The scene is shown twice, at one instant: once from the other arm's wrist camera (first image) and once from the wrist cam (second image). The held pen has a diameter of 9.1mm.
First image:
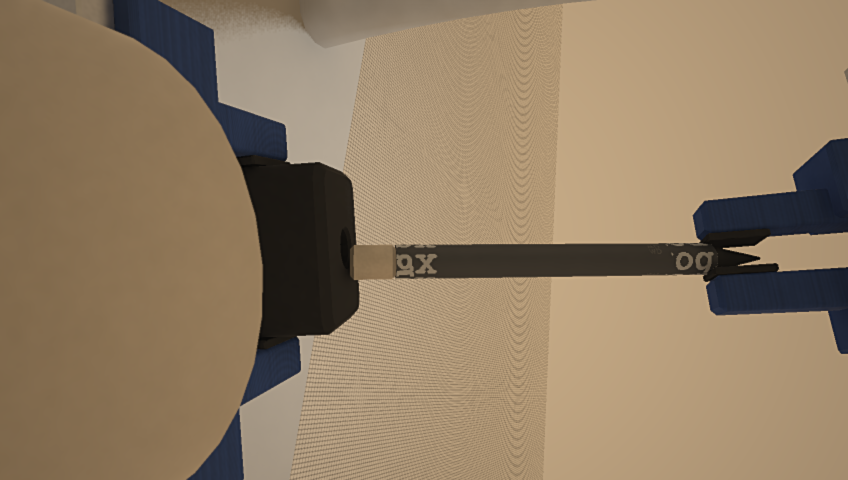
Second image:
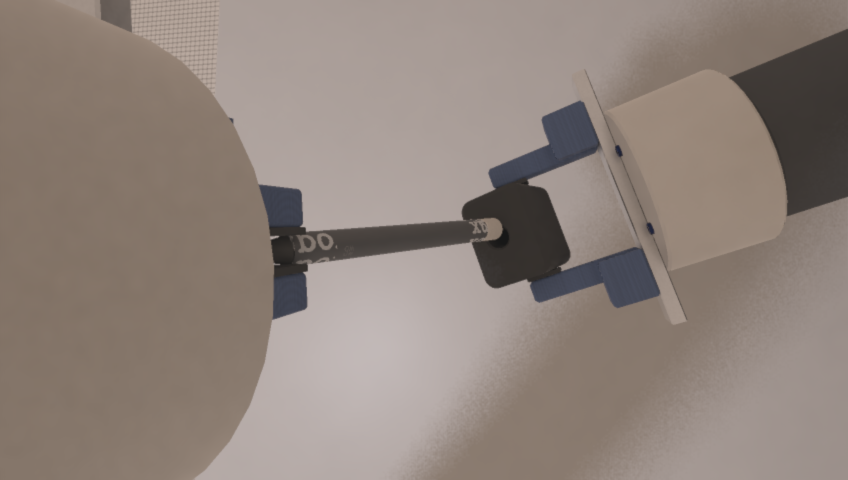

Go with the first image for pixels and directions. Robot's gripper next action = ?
Swing the held pen's back end 3° up in the image and 12° toward the camera, pivoting on its leading end. Shift the held pen 3.9 mm up in the image. Then slide it straight in.
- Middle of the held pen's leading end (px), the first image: [350, 262]
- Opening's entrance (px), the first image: [346, 247]
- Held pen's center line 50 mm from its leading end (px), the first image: [535, 260]
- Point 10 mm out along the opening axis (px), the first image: [384, 245]
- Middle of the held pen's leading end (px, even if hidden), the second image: [494, 228]
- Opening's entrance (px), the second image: [497, 237]
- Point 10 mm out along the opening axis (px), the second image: [489, 238]
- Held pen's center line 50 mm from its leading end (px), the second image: [415, 236]
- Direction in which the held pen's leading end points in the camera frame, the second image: [0.66, -0.07, 0.74]
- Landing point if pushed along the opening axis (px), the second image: [495, 228]
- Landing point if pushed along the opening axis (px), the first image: [346, 262]

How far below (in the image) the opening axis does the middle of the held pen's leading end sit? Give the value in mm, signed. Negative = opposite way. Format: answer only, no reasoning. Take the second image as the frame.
-3.8

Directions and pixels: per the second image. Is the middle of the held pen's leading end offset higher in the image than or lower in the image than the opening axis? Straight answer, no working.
Higher
